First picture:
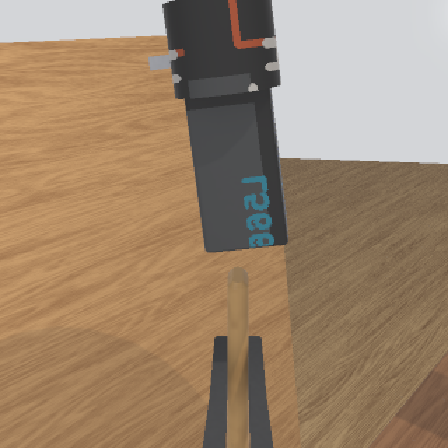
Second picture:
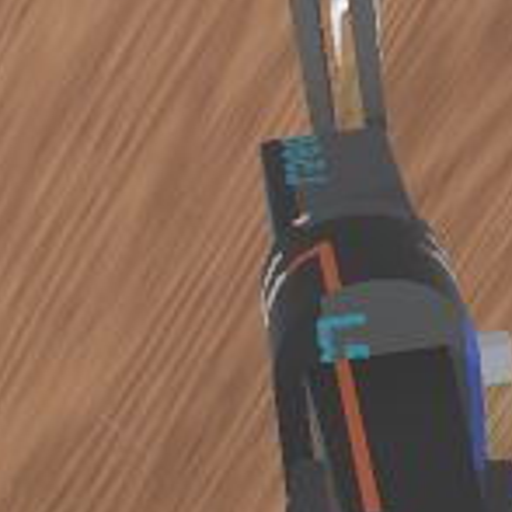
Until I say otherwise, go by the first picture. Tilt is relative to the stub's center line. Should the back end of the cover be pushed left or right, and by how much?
Right, 7°
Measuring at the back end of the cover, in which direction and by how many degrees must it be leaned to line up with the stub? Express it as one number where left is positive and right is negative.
-7°
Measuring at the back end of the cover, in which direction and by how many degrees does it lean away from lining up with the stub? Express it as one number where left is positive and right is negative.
+7°
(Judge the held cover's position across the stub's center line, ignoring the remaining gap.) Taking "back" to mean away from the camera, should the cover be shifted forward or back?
back
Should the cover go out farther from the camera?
Yes
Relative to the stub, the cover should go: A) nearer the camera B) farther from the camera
B
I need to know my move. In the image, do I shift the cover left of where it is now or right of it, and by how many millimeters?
Left of it, 2 mm
